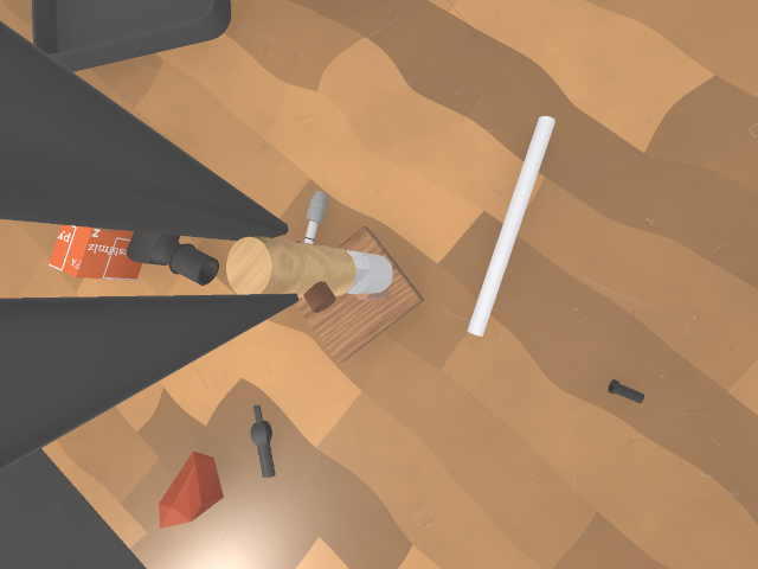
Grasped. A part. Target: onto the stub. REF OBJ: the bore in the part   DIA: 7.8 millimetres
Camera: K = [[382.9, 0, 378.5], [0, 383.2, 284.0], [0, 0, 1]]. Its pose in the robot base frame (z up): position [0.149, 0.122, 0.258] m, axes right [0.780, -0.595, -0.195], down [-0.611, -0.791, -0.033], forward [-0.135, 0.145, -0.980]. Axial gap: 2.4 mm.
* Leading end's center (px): (375, 273)
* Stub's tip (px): (361, 292)
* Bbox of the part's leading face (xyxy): [359, 254, 393, 293]
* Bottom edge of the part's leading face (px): (375, 293)
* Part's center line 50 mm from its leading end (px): (311, 270)
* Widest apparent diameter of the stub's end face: 15 px
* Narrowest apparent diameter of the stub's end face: 15 px
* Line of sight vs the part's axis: 27°
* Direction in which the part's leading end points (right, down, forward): [0.45, 0.00, 0.89]
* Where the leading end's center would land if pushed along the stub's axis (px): (376, 274)
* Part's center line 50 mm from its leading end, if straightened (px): (345, 265)
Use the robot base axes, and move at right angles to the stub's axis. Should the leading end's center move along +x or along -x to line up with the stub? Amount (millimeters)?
-x, 11.0 mm
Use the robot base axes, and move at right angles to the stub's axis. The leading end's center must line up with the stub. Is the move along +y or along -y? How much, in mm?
-y, 2.4 mm
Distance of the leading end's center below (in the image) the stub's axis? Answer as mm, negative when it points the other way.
-8.6
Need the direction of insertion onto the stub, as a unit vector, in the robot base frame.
[0.00, 0.00, -1.00]
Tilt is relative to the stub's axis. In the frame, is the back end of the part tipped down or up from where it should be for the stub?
down
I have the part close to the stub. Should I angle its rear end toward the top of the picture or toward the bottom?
Top
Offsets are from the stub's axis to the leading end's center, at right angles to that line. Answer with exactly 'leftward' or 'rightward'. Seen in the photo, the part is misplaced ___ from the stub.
rightward
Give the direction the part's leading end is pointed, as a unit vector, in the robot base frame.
[0.23, -0.14, -0.96]
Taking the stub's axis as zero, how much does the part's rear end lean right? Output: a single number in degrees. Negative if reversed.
-15
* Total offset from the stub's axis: 11.3 mm
